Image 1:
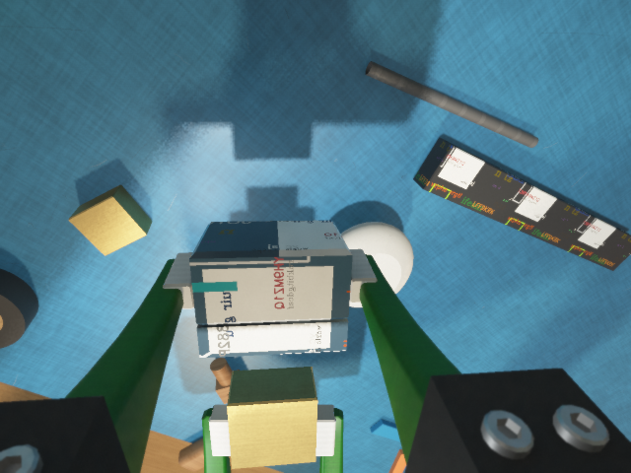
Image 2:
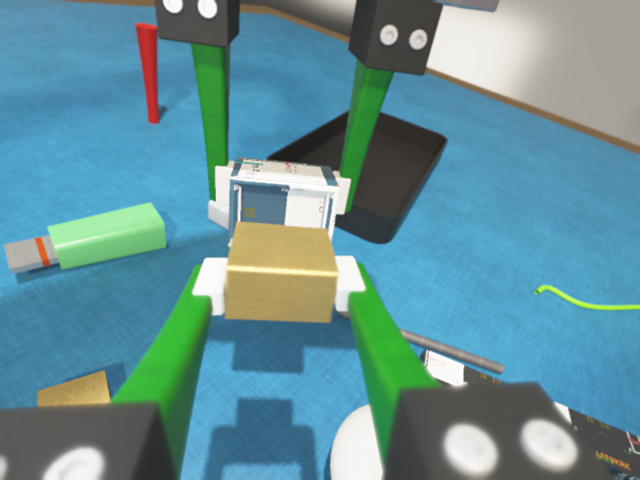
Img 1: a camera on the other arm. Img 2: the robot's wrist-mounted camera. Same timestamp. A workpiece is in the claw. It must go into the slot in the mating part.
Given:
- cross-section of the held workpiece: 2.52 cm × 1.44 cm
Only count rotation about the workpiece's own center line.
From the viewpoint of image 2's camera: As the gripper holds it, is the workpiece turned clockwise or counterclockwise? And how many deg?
clockwise, 5.1 degrees

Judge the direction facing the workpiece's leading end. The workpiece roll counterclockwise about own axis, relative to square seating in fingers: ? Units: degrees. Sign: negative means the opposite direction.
5.1

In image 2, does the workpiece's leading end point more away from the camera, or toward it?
away

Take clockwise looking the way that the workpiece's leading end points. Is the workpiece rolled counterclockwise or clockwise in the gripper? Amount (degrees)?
clockwise, 5.1 degrees
